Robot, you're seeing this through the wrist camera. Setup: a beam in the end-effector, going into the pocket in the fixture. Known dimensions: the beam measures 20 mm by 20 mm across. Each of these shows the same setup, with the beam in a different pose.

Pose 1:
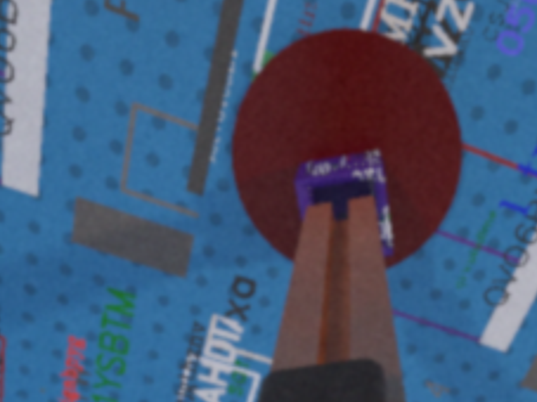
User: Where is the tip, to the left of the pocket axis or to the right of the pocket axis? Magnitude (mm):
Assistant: 0.0 mm
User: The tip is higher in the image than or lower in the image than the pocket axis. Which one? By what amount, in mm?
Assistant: 0.0 mm
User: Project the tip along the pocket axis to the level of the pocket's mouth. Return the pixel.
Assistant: (345, 219)

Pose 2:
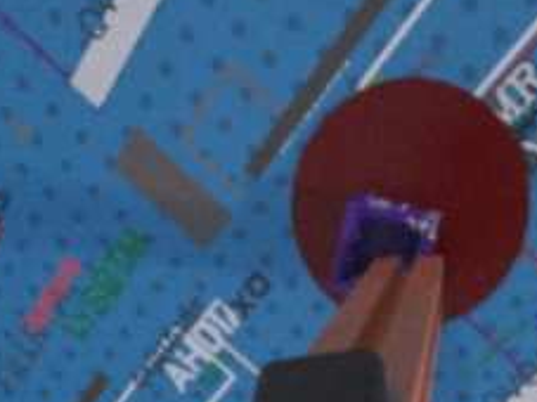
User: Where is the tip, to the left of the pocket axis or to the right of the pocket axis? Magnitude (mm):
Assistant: 9.2 mm right
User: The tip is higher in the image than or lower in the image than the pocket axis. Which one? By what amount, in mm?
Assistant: 8.7 mm lower
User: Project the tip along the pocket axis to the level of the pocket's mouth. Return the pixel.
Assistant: (409, 288)
